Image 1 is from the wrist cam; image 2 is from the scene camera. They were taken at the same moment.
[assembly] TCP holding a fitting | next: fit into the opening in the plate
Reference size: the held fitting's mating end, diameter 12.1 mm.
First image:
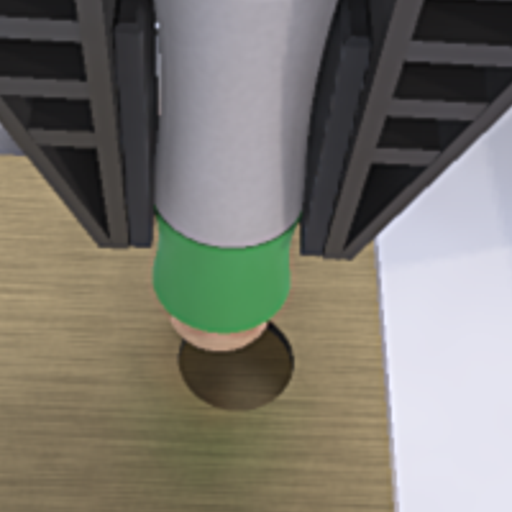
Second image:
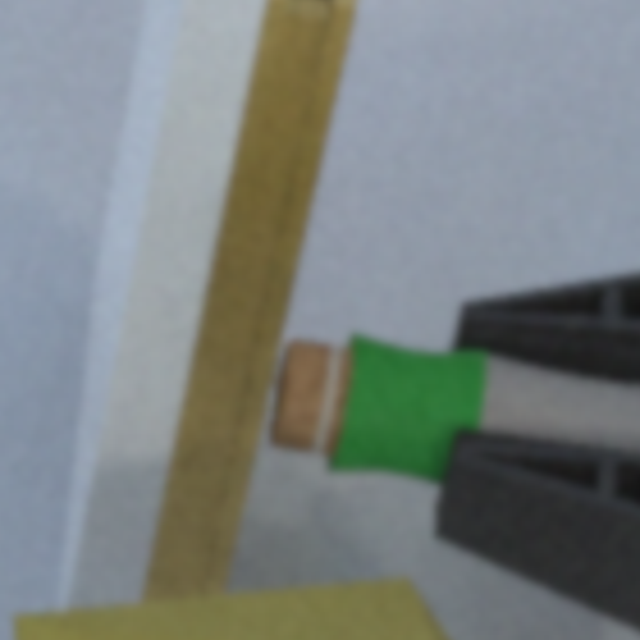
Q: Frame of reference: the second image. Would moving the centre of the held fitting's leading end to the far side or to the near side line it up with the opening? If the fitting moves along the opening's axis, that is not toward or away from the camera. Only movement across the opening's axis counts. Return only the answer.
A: Near side
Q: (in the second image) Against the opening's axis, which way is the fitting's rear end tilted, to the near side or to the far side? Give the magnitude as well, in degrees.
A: 1° to the far side
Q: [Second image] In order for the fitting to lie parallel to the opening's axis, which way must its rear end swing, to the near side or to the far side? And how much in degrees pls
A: 1° to the near side
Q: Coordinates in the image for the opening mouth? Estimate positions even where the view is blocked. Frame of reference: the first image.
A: (236, 358)
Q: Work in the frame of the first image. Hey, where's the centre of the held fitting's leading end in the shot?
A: (218, 309)
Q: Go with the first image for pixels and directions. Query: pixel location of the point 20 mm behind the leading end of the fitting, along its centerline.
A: (228, 194)
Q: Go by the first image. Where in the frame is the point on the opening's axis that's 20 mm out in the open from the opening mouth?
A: (248, 258)
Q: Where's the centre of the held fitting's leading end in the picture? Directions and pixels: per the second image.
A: (279, 392)
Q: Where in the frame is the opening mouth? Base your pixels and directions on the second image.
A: (258, 372)
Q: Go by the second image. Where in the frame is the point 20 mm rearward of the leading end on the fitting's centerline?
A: (462, 421)
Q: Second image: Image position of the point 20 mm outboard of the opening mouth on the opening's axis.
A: (443, 396)
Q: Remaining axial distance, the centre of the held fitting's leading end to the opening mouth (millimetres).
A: 3.0 mm
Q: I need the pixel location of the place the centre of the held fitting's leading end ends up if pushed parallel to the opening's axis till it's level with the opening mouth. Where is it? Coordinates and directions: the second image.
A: (252, 389)
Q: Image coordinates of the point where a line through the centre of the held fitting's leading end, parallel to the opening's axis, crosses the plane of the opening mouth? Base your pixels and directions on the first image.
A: (217, 322)
